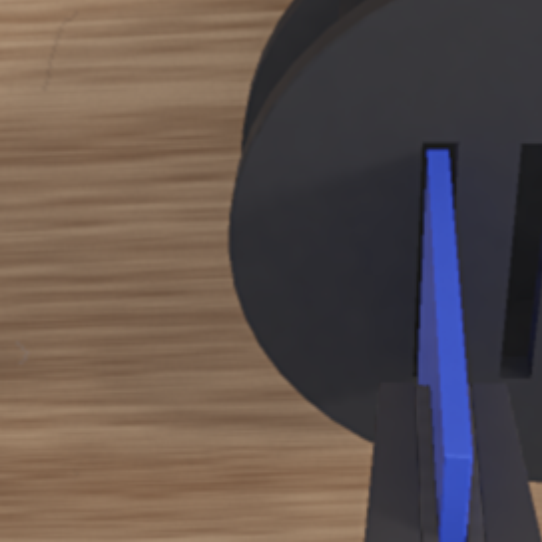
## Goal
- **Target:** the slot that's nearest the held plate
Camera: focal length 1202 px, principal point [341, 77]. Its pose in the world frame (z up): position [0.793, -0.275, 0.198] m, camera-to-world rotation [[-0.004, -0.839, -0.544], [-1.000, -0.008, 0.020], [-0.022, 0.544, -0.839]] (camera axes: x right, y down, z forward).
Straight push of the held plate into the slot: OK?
Yes. It's lined up and straight, so push it straight in.

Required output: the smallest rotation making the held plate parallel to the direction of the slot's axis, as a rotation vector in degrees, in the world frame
[0, 0, 0]

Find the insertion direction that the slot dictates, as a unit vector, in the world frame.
[0.00, 0.00, -1.00]

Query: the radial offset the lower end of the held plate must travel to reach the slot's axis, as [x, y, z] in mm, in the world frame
[0.0, -0.3, 0.0]
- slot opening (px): [434, 268]
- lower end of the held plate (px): [432, 269]
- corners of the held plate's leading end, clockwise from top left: [427, 149], [448, 150], [436, 373], [417, 373]
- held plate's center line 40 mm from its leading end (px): [444, 498]
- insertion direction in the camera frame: [0.02, -0.54, 0.84]
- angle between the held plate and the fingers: 0°
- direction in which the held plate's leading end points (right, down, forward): [0.03, -0.54, 0.84]
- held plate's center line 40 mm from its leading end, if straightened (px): [446, 499]
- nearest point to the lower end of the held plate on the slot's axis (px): [434, 268]
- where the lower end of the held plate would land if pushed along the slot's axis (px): [432, 268]
